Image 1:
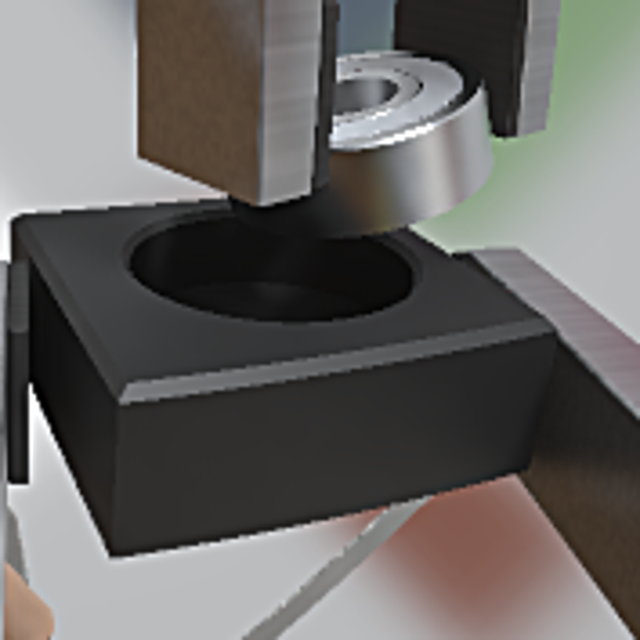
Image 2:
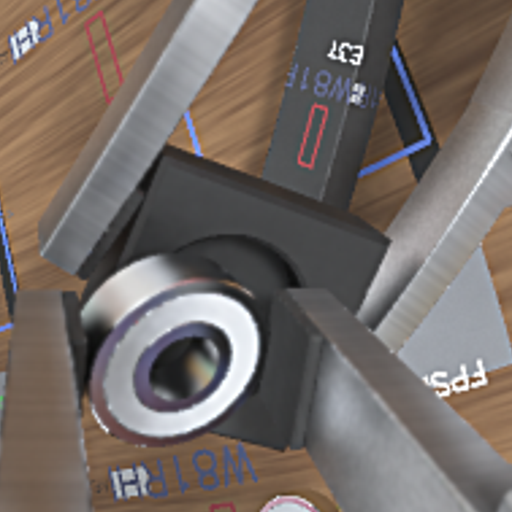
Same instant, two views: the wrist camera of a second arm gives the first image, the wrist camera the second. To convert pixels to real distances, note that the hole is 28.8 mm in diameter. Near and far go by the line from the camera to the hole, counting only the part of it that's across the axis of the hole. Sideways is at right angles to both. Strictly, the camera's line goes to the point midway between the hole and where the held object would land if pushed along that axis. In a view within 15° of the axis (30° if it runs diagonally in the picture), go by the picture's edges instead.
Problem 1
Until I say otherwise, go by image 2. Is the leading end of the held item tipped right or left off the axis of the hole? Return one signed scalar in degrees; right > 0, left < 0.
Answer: -9
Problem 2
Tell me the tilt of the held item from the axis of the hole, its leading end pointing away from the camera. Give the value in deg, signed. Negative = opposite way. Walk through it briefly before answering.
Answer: Leading end at [160, 338]
10 mm back along its center line: [187, 373]
If it were straight, that would be at [172, 368]
The difference has a component of 12.1 px away from the camera
At about 6.17 px/mm, that's 12.1 / 6.17 = 2.0 mm
Its rear end leans asin(2.0 / 10) = 12° that way, so its leading end points toward the camera
So: -12
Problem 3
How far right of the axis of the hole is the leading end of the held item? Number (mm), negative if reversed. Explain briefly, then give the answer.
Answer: Leading end at [160, 338], hole at [221, 324]
Gap along the axis ≈ 6.9 mm
Pushed straight in, it lands at [152, 319]
Its miss has a component of 59.5 px left
Scale that way ≈ 6.35 px/mm
Offset = 59.5 / 6.35 = 9.4 mm
So: -9.4
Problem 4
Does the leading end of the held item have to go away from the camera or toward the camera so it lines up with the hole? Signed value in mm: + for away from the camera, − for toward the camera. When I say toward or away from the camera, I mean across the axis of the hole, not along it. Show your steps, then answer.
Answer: Image 2: leading end at [160, 338], hole at [221, 324]
Image 1: leading end at [360, 175], hole at [273, 257]
Let g be the gap along the axis, d the offset away from image 2's camera, and s the offset to the right in image 2
s ≈ -9.4 mm
In image 2 it looks -2.8 mm out along the axis: 0.47 g + 0.88 d + 0.07 s = -2.8
In image 1 it looks 9.1 mm out along the axis: 0.93 g + 0.1 d - 0.35 s = 9.1
Solving: g = 6.9 mm, d = -6.1 mm
So: 6.1
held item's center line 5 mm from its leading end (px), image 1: [353, 130]
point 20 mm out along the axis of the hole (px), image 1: [286, 60]
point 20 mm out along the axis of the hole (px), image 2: [255, 382]
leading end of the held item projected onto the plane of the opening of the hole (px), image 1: [354, 237]
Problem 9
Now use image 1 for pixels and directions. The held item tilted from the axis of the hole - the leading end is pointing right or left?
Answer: right
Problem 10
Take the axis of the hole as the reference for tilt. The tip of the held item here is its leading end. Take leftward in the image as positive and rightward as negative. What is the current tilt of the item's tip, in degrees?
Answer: -13°
